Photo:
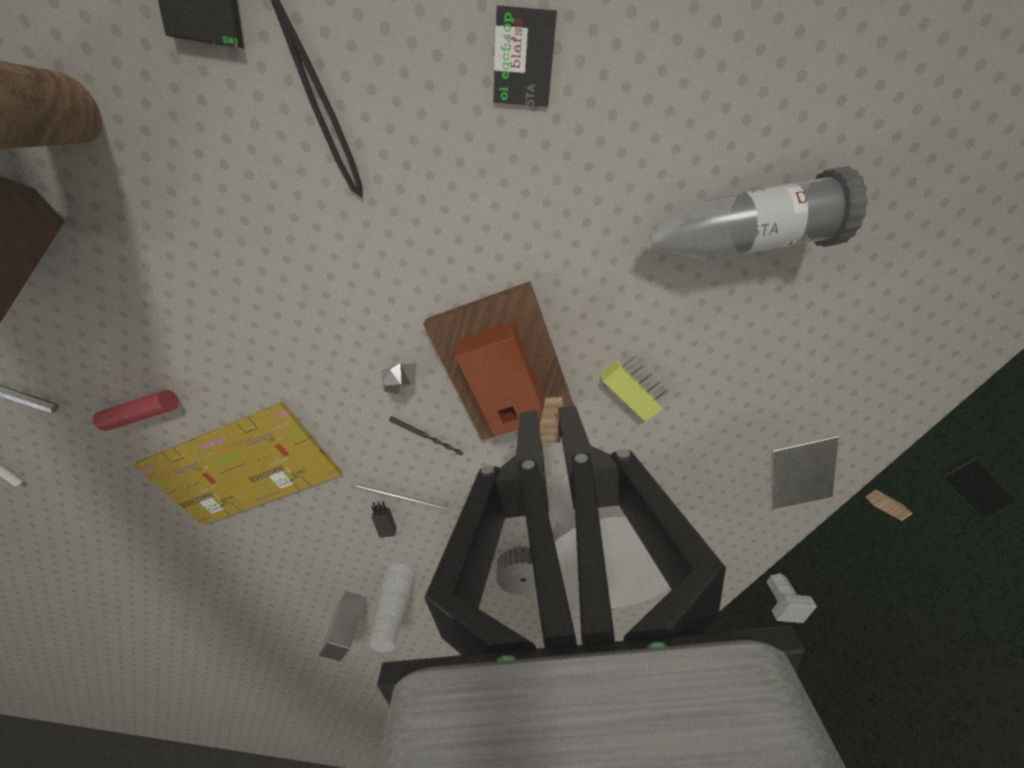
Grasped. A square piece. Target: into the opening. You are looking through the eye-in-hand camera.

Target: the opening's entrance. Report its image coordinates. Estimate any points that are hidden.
(507, 415)

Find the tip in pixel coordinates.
(554, 405)

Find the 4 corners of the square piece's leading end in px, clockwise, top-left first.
(545, 398), (562, 396), (563, 411), (547, 412)

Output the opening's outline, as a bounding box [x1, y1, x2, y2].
[497, 406, 518, 423]

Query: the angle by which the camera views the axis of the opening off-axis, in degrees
35 degrees

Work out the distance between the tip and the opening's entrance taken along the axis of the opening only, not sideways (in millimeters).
10.7 mm

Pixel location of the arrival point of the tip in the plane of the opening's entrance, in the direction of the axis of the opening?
(552, 393)

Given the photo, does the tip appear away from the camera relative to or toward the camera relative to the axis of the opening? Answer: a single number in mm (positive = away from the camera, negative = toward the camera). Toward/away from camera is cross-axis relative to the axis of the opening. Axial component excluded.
-11.5

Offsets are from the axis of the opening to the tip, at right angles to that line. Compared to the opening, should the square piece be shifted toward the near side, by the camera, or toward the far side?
Toward the far side, 11.5 mm.

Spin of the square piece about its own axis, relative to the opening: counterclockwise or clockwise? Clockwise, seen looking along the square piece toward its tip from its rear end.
clockwise

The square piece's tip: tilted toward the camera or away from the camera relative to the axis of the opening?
away

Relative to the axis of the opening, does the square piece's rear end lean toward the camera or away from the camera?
toward

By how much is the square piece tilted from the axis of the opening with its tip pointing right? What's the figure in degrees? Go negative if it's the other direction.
9
